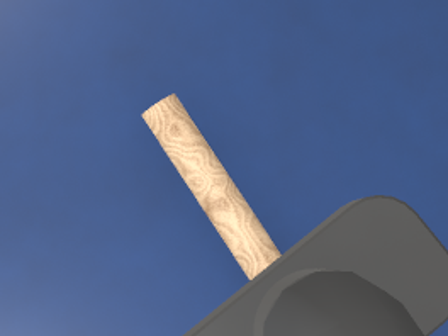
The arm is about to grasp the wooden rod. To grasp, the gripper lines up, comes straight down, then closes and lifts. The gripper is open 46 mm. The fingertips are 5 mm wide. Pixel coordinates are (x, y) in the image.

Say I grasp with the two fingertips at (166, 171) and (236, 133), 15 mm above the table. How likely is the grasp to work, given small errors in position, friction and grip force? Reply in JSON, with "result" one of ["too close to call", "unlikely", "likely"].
{"result": "too close to call"}
